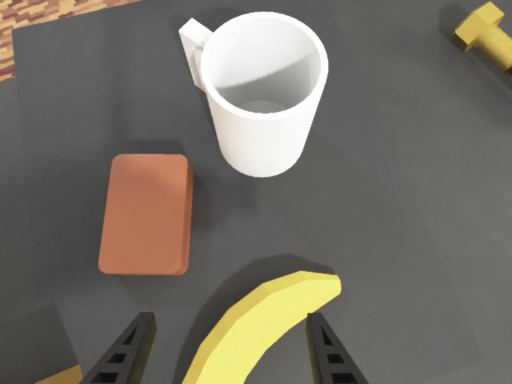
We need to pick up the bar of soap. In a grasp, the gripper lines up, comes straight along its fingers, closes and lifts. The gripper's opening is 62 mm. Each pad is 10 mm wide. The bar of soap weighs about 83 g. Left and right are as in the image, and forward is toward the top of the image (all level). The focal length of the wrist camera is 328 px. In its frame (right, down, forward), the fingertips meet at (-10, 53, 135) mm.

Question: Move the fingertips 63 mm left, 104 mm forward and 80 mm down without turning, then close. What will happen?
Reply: It's held firmly, and lifts cleanly.

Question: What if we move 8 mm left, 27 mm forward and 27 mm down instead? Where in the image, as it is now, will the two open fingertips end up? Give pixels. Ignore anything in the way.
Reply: (160, 260) and (280, 260)

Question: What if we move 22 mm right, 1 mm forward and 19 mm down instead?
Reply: (213, 313) and (346, 313)

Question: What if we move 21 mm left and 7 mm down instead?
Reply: (111, 319) and (255, 319)
